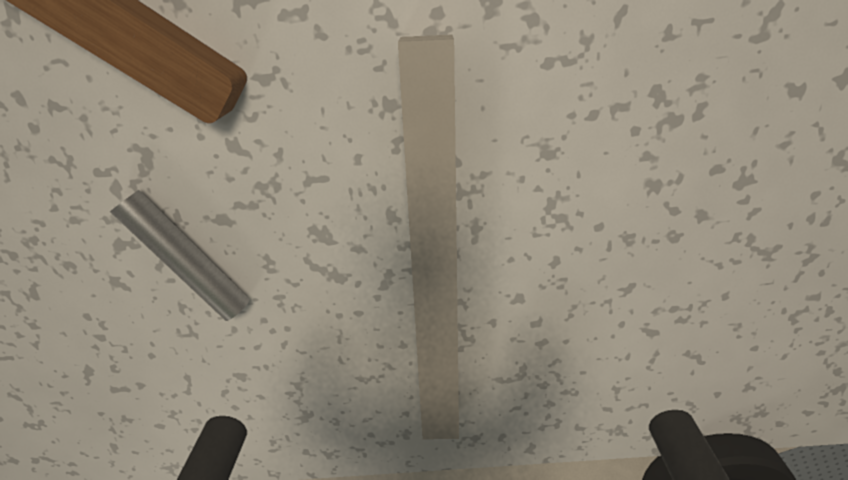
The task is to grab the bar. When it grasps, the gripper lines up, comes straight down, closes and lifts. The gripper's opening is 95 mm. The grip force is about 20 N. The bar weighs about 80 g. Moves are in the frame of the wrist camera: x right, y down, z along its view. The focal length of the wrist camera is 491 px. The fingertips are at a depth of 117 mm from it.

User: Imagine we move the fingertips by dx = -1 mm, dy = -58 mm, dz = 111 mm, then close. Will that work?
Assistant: Yes.

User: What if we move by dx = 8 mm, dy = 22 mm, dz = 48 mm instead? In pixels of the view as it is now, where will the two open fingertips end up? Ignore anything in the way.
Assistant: [321, 440] and [606, 437]

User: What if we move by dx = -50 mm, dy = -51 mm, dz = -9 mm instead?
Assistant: [7, 213] and [433, 201]

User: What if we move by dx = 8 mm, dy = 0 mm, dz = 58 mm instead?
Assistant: [328, 366] and [596, 362]

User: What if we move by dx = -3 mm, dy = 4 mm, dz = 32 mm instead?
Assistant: [276, 401] and [591, 397]
